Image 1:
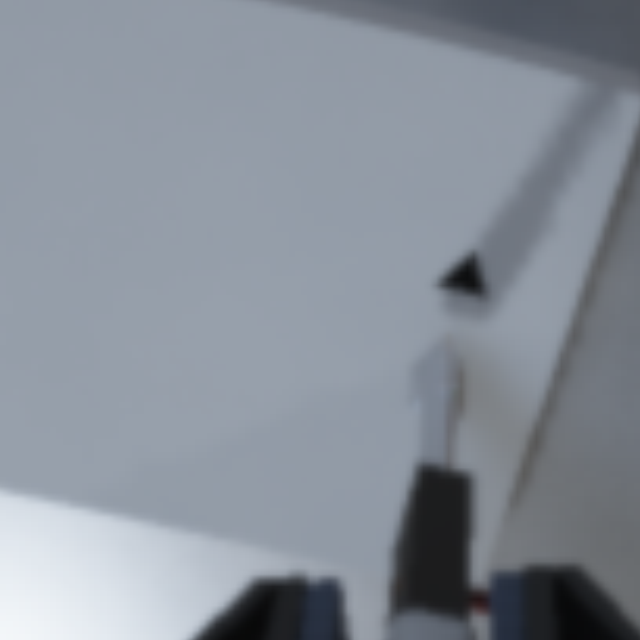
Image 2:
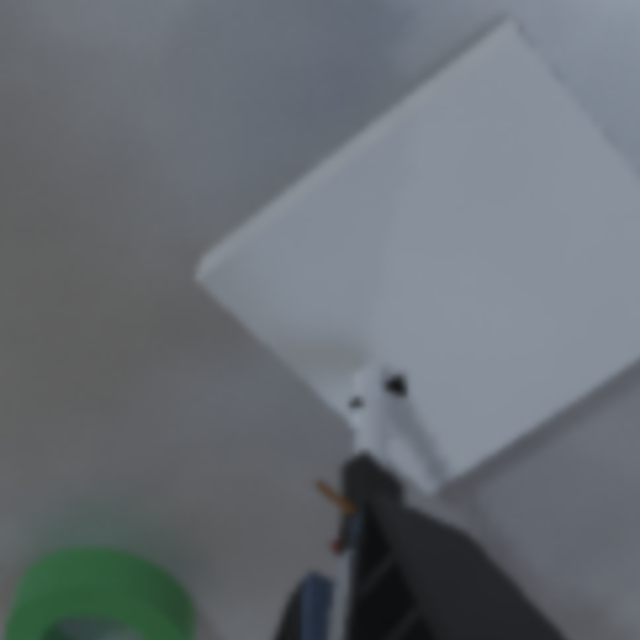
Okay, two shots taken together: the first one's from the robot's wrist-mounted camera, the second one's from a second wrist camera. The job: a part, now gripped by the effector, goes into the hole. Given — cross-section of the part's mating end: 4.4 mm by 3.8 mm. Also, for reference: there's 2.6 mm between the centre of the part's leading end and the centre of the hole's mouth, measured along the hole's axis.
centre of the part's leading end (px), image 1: [442, 353]
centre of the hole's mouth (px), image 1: [465, 278]
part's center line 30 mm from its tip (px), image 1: [429, 568]
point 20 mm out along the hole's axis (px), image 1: [460, 399]
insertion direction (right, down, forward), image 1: [0.01, -0.64, 0.77]
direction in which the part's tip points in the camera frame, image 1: [0.01, -0.64, 0.77]
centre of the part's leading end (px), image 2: [371, 369]
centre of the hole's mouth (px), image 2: [396, 385]
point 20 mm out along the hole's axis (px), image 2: [399, 475]
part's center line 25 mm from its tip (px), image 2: [372, 484]
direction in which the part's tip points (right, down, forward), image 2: [0.02, -0.56, 0.83]
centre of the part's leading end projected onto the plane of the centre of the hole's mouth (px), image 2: [370, 358]
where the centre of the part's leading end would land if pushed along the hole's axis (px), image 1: [443, 339]
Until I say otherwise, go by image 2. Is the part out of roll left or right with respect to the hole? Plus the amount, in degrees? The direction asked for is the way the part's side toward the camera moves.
Hard to tell from this view: probably between 23 degrees left and 6 degrees right. A closer look or another angle would help.
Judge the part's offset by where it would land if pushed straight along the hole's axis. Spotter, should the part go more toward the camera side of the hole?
No
